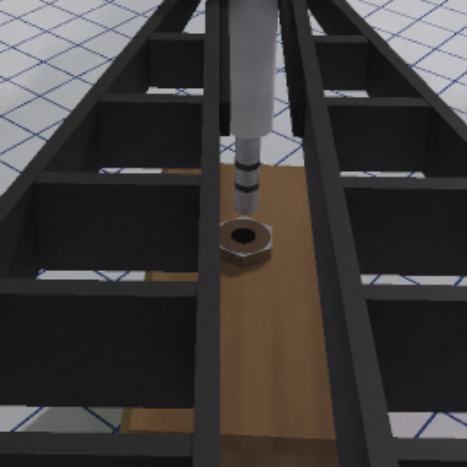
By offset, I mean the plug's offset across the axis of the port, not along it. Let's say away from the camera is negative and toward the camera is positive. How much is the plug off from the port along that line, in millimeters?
+3.3 mm
